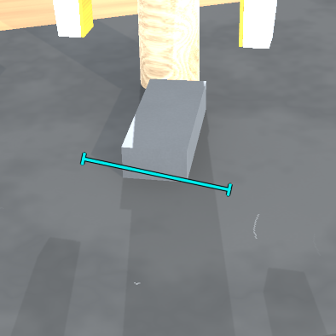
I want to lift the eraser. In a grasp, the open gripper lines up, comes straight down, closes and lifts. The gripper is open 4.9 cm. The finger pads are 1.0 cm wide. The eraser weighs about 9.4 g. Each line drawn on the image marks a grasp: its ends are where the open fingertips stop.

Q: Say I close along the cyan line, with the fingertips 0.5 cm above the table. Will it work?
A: No
